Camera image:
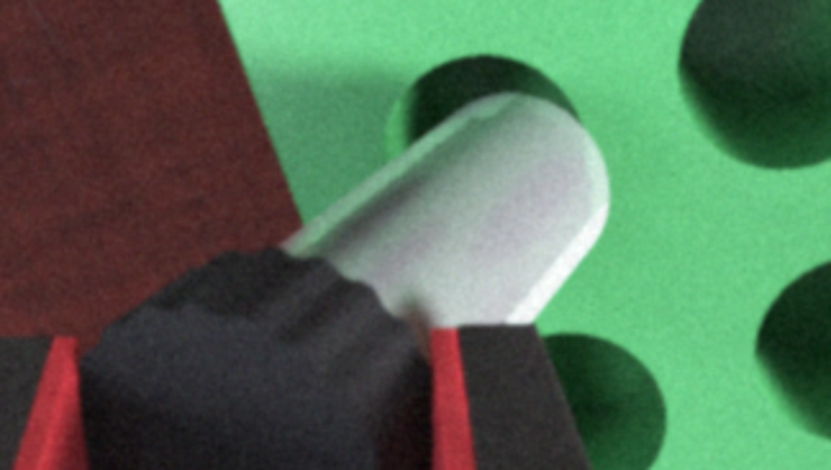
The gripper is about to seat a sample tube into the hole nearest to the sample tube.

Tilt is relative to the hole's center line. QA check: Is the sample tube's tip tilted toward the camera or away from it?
The tip is tilted 7° toward the camera.

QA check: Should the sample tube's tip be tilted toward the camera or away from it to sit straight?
The tip should be tilted 7° away from the camera.

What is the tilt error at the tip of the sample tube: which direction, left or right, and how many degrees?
Right, 12°

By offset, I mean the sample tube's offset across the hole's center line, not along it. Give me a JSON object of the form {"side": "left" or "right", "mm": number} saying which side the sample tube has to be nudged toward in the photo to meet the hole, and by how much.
{"side": "left", "mm": 6.0}

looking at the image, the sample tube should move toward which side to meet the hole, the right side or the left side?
the left side
